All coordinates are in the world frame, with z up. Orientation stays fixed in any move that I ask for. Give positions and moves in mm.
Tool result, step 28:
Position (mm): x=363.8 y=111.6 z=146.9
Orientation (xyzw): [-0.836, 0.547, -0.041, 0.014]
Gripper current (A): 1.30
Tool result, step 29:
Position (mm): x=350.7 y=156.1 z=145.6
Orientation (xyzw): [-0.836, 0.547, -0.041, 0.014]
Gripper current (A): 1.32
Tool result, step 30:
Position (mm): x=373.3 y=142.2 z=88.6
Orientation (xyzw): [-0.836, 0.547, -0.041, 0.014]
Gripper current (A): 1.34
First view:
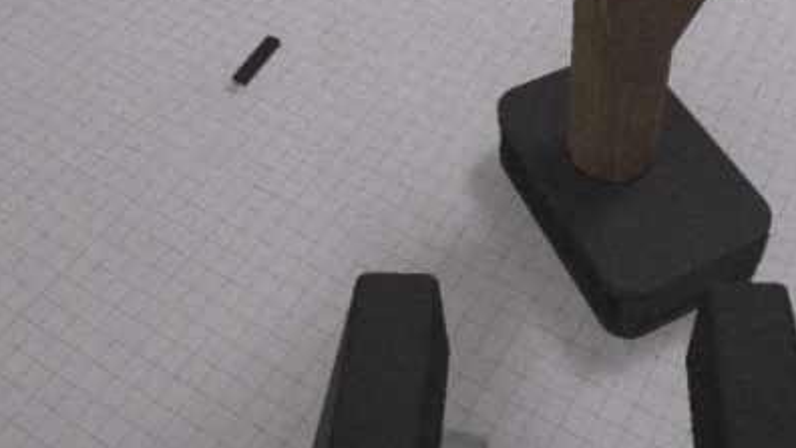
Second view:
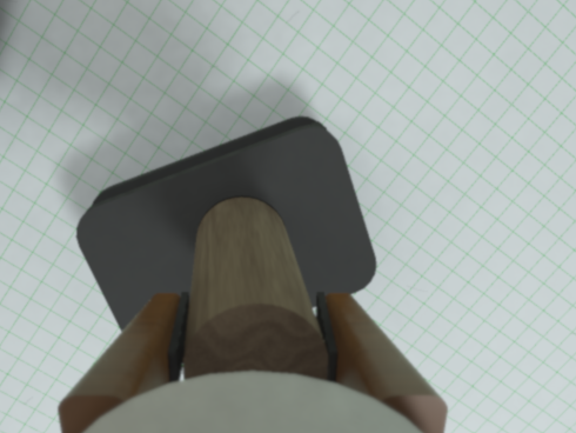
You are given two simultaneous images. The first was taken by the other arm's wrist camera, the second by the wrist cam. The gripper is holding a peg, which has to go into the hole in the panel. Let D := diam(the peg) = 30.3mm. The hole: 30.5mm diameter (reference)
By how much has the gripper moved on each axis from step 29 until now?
x=22.6 y=-13.9 z=-57.0
